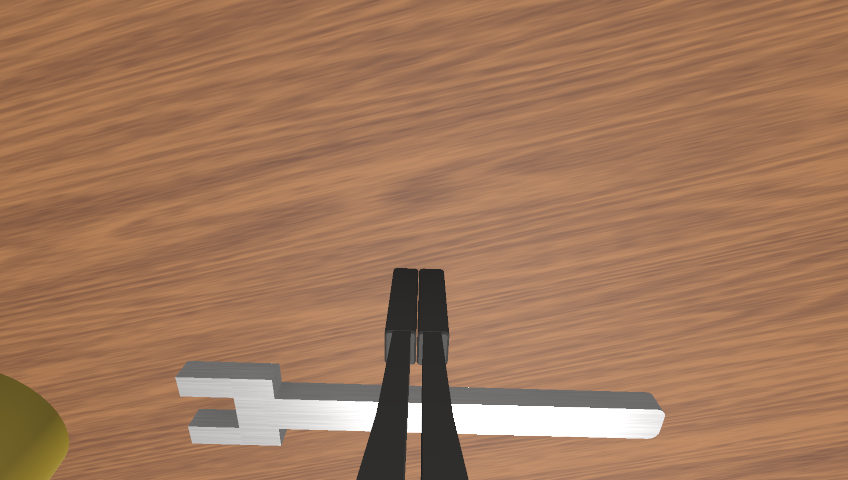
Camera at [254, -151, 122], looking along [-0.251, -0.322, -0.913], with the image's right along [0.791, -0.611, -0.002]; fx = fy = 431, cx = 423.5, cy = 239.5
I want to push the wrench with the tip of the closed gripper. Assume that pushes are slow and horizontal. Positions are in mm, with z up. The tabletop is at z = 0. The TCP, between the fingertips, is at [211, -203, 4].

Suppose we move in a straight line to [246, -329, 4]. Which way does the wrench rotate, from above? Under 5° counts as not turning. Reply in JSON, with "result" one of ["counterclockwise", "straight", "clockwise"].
{"result": "clockwise"}

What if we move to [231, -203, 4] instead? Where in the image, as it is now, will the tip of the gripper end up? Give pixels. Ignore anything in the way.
[469, 247]

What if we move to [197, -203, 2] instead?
[384, 302]
